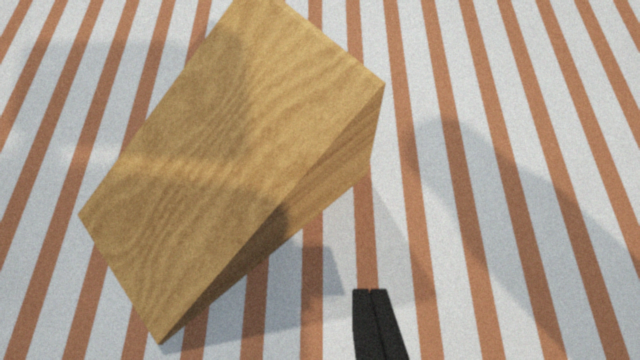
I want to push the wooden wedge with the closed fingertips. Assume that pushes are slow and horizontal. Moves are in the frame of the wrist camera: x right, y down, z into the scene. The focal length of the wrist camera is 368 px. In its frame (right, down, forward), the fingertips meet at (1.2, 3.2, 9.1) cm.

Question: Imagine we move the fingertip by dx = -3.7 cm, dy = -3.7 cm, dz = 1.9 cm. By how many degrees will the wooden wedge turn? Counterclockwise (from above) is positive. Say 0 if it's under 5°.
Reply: -14

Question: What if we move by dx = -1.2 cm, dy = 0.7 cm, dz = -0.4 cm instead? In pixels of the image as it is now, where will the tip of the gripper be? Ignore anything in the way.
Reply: (320, 346)

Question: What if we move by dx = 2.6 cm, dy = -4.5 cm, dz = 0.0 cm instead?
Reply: (474, 126)
